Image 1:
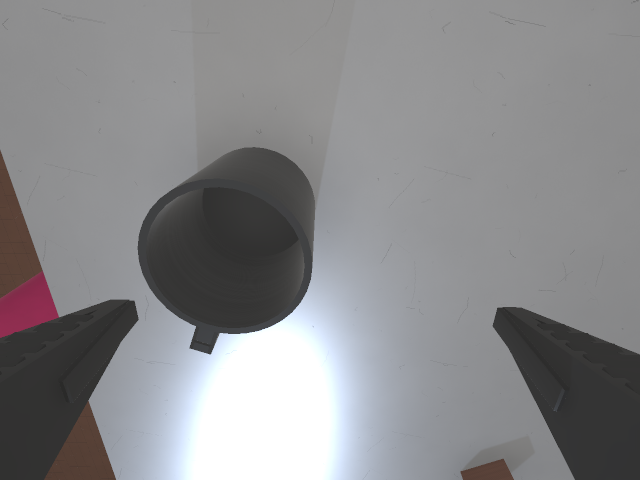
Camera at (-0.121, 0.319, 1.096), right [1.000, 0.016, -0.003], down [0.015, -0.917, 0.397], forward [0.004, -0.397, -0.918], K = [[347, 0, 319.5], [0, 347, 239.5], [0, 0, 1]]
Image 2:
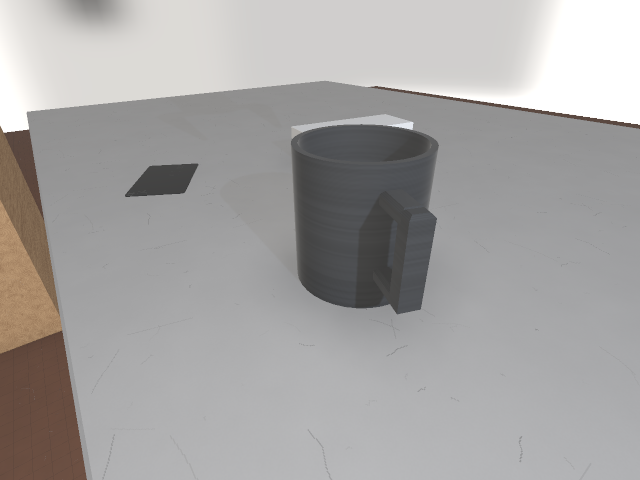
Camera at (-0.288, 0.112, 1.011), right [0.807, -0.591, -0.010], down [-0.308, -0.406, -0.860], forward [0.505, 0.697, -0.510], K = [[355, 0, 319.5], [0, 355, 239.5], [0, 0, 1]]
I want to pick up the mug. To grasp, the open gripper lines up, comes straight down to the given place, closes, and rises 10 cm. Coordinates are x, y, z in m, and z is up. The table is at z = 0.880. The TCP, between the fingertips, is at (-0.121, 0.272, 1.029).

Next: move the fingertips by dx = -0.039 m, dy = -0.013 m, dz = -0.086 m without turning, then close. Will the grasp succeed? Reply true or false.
true

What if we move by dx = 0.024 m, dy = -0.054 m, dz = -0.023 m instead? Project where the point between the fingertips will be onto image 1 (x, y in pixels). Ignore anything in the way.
(384, 403)

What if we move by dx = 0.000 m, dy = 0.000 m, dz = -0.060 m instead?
(318, 222)
